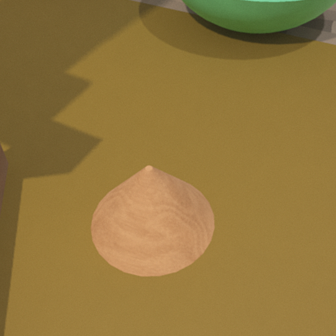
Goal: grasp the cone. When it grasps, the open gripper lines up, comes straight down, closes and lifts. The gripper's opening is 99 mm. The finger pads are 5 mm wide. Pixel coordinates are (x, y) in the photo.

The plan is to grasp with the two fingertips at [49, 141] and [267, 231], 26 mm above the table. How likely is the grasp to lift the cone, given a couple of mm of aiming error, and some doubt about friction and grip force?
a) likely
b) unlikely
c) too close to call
c
